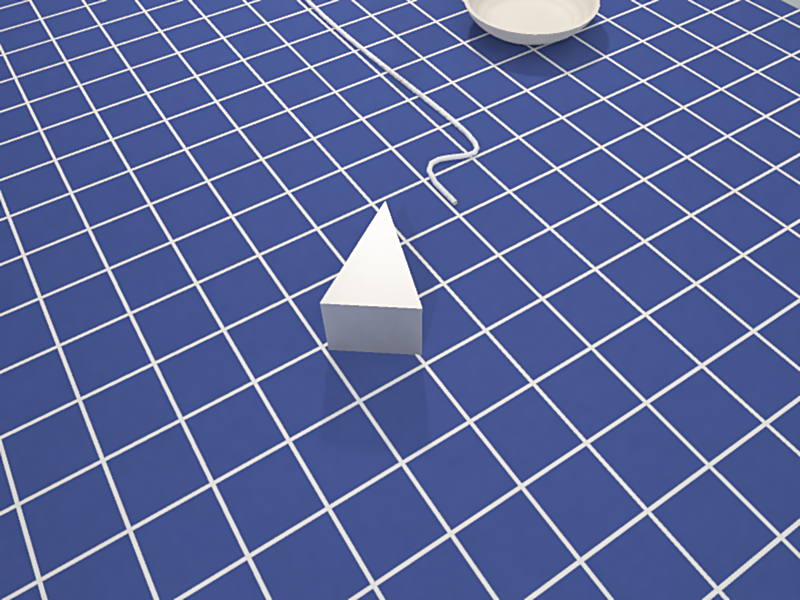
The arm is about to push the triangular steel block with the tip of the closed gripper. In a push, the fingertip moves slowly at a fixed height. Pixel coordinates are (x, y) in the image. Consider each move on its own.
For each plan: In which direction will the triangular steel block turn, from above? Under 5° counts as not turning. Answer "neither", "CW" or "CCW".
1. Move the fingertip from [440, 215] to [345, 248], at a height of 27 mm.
CCW
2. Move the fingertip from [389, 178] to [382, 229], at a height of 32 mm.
neither
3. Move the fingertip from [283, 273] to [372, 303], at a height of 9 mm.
neither
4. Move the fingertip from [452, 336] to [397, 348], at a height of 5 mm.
CW
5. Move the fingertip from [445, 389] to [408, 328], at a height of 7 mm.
CCW
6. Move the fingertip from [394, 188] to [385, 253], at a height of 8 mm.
neither
